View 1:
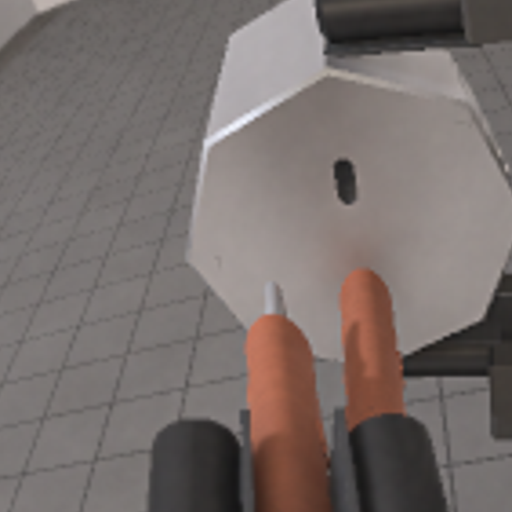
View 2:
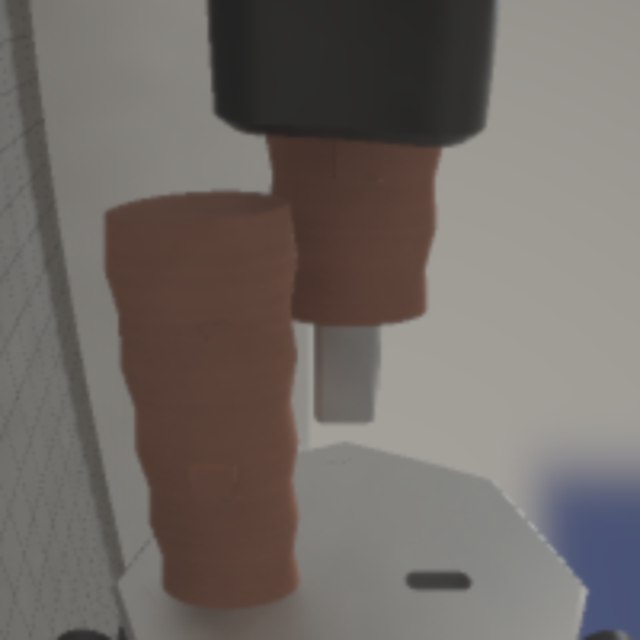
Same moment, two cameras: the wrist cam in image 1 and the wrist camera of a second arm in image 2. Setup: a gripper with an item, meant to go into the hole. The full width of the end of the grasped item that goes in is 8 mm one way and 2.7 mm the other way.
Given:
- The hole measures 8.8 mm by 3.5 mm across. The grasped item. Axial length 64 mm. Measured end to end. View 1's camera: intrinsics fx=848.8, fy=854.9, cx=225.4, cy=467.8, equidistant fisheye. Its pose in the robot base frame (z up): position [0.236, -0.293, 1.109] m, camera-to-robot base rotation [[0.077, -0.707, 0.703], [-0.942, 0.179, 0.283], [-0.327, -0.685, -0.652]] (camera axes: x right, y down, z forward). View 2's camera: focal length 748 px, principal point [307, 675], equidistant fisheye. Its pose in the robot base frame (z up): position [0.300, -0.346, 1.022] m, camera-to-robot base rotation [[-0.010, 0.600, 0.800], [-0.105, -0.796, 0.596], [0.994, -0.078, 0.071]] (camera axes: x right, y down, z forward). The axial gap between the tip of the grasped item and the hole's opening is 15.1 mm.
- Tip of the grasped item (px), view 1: [275, 300]
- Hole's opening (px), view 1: [345, 181]
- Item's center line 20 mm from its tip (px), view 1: [282, 376]
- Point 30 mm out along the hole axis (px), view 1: [354, 277]
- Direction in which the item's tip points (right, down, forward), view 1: [0.00, -0.70, 0.71]
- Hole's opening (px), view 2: [438, 580]
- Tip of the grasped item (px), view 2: [344, 417]
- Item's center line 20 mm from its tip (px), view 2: [350, 277]
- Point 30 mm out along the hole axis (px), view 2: [473, 376]
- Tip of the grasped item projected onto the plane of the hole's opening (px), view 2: [341, 507]
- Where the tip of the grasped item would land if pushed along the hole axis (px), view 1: [277, 252]
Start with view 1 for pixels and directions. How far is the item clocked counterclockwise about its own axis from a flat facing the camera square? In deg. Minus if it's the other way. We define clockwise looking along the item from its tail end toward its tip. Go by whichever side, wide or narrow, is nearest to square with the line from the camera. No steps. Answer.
9
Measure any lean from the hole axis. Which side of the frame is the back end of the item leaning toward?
Right
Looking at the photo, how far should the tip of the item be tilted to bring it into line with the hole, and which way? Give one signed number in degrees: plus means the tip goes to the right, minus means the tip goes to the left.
4°
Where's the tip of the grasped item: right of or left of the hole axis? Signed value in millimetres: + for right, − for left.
-12.1
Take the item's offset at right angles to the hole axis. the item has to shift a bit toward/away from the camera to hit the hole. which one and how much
toward, 14.1 mm
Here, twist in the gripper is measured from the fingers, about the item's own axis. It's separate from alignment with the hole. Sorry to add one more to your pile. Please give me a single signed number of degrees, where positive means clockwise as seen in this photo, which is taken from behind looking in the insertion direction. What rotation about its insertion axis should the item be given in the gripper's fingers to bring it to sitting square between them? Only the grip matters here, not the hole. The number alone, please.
13
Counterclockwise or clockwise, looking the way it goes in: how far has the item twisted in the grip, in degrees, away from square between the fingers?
counterclockwise, 13 degrees
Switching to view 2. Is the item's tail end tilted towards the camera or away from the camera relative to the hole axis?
Towards
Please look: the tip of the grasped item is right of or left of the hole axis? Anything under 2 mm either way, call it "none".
Left
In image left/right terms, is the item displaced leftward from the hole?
Yes
